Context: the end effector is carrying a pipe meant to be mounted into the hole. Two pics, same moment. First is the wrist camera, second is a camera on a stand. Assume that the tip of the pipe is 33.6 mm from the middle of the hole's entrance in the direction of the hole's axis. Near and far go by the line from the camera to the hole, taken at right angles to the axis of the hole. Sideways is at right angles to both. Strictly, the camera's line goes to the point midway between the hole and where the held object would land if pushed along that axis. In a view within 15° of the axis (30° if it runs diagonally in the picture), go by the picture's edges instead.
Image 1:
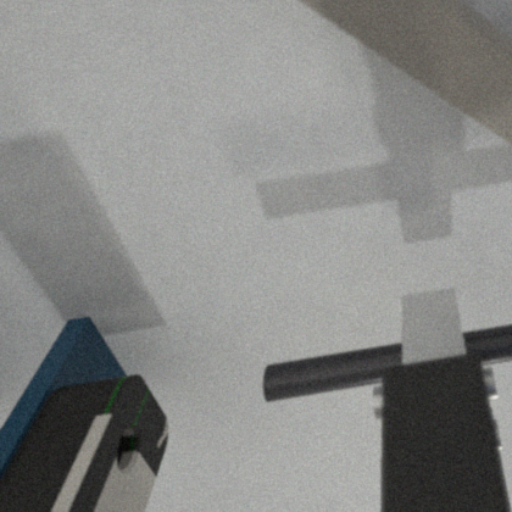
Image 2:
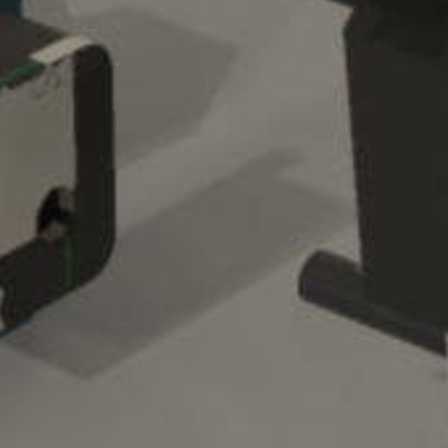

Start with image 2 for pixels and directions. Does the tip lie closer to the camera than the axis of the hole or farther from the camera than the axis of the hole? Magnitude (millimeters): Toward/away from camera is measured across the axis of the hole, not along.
Farther, 10 mm
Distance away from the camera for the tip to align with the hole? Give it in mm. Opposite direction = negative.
-10
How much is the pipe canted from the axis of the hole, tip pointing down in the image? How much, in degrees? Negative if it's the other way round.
0
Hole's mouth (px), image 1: (129, 448)
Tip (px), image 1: (268, 383)
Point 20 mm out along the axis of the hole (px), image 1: (219, 432)
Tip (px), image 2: (315, 275)
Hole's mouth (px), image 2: (59, 215)
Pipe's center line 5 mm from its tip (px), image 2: (346, 287)
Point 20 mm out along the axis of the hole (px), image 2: (174, 262)
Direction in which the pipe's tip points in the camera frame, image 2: [-0.69, -0.32, 0.66]
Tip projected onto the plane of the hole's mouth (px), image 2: (117, 197)
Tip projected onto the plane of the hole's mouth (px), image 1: (112, 409)
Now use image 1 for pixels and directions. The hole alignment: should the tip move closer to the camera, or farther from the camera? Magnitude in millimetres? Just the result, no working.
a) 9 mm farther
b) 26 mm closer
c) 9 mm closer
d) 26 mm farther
a
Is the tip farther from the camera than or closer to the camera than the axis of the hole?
Closer
